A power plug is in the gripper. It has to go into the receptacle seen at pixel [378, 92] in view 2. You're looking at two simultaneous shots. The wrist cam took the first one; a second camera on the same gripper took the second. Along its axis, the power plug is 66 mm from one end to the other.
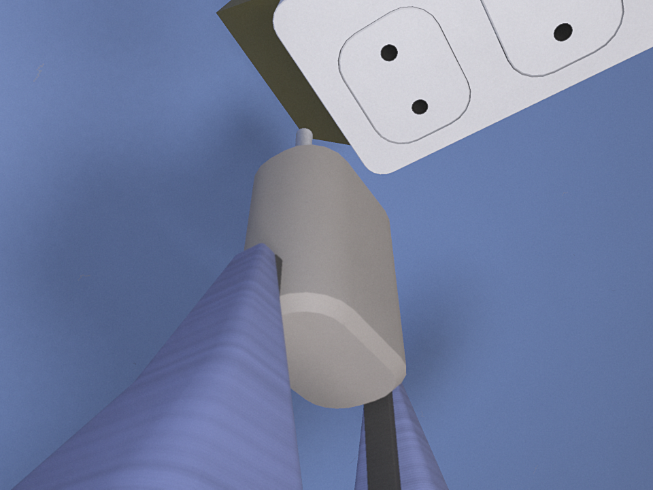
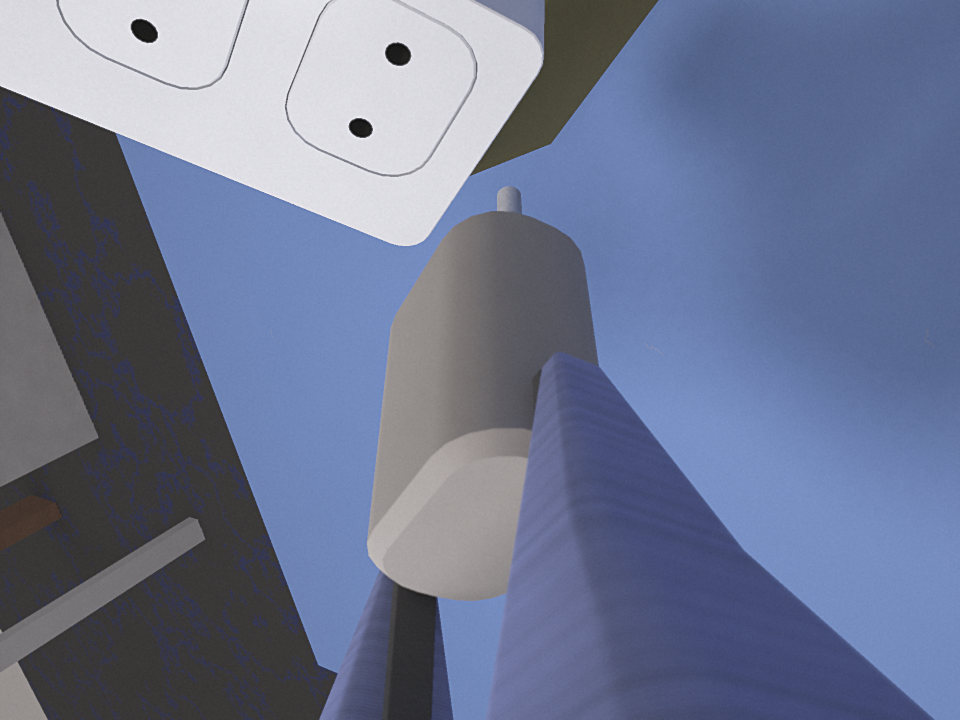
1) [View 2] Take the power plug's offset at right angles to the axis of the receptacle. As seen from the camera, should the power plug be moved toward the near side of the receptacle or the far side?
near
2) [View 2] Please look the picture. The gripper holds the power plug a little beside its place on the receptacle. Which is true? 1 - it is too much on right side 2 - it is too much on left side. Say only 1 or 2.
1
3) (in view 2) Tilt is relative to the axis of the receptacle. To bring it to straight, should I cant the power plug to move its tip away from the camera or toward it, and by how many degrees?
Tip toward the camera, 8°
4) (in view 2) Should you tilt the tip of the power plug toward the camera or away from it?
toward
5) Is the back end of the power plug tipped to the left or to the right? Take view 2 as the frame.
right
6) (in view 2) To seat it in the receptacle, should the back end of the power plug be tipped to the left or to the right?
left
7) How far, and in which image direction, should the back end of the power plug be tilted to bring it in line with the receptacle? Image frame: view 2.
2° to the left
